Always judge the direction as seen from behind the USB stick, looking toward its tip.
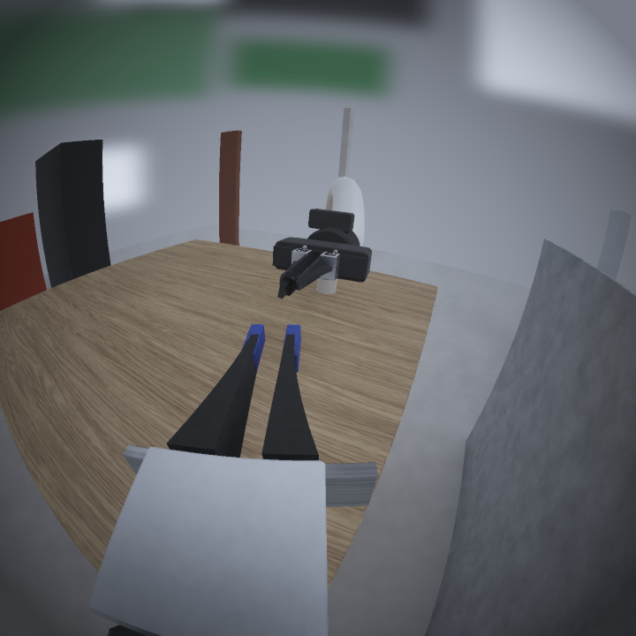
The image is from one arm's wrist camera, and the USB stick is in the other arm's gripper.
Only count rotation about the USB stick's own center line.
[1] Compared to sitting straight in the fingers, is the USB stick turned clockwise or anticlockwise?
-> Anticlockwise

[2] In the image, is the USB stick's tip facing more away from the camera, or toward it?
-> Toward
